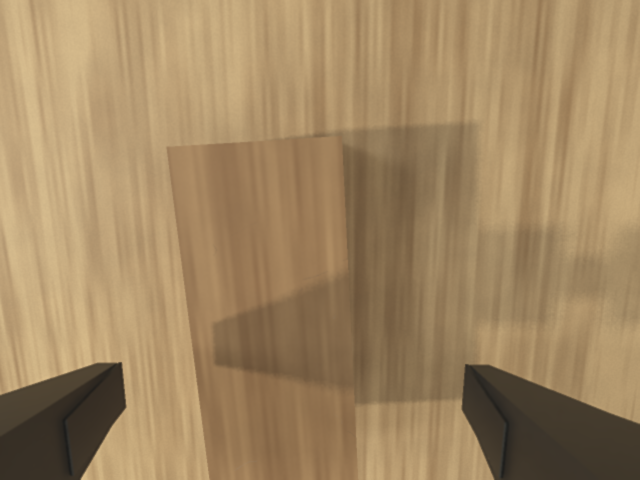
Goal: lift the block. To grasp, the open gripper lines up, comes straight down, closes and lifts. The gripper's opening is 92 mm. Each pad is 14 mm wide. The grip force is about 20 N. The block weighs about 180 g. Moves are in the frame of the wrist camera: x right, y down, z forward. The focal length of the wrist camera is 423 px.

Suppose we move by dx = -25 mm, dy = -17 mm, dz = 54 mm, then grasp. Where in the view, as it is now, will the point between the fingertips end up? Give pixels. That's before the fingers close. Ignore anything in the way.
[239, 296]

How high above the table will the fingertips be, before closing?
16 mm

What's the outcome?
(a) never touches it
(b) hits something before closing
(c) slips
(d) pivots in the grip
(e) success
e

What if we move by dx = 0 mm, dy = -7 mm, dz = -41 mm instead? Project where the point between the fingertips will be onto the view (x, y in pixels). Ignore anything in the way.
[279, 424]

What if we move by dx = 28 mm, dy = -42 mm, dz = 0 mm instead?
[395, 231]

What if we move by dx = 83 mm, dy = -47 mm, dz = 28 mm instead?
[543, 218]

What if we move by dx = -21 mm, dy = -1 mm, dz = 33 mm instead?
[238, 349]

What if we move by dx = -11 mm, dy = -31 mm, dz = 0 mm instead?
[254, 272]

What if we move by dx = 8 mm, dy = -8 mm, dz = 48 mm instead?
[322, 322]
